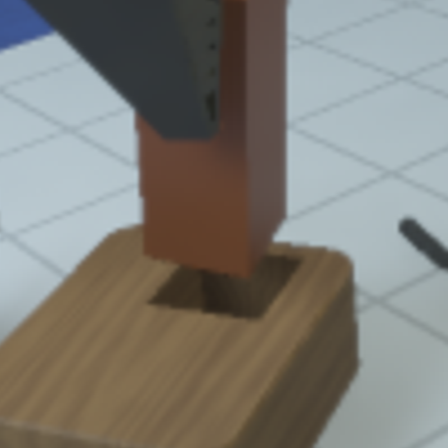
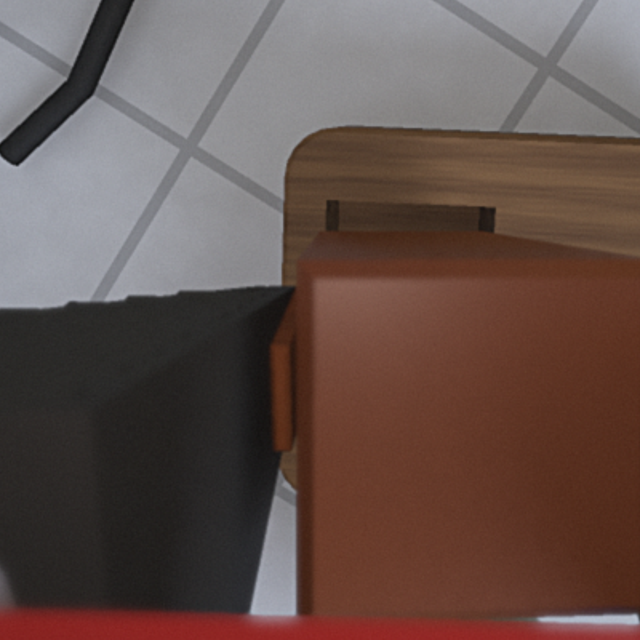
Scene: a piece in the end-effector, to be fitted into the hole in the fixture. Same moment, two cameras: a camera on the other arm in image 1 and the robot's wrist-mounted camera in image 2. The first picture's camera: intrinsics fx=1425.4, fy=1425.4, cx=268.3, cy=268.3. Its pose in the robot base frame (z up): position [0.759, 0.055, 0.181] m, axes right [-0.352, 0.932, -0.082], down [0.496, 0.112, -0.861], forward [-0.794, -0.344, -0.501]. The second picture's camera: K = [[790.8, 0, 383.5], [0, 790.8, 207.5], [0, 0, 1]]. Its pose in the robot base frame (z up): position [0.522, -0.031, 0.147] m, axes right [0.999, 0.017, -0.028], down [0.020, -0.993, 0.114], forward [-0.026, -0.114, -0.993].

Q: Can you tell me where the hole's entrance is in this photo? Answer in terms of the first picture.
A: [226, 281]

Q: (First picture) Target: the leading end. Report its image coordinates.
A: [216, 240]

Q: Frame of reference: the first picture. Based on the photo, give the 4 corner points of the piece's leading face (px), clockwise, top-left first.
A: [189, 204], [279, 223], [245, 278], [151, 258]

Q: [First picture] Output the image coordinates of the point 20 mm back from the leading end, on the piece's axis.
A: [214, 160]

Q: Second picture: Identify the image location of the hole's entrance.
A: [407, 286]

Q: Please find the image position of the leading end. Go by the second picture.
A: [400, 311]

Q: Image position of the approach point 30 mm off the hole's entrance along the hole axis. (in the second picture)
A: [407, 341]

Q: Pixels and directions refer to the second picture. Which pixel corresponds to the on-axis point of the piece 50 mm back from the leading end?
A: [449, 393]

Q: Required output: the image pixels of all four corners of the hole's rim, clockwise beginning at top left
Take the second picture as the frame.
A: [326, 199], [495, 207], [486, 372], [320, 364]

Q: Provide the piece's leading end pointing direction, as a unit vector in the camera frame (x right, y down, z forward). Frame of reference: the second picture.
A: [-0.06, 0.00, 1.00]

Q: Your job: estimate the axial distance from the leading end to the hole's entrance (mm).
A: 9 mm

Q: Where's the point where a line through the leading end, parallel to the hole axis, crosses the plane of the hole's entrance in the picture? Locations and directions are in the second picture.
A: [401, 297]

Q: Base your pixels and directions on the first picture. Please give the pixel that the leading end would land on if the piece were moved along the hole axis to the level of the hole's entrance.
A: [221, 278]

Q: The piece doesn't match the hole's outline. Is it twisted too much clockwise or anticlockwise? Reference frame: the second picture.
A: anticlockwise

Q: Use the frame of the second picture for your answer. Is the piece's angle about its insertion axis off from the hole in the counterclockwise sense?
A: Yes.

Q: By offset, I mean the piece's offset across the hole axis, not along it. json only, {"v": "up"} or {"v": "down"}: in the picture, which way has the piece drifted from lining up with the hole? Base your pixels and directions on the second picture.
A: {"v": "down"}

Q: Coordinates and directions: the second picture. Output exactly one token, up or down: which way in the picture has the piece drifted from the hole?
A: down

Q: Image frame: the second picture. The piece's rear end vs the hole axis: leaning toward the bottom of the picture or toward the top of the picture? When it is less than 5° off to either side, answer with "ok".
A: Up

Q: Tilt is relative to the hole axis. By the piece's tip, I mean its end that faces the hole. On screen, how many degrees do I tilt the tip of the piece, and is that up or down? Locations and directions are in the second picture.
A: 7°, up

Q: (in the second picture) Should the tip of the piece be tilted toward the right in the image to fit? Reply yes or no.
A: yes

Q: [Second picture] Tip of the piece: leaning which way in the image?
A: Left

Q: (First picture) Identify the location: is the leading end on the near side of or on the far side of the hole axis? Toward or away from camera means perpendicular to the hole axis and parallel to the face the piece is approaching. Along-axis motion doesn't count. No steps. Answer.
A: Far side

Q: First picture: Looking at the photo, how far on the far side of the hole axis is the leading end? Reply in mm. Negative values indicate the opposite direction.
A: +2
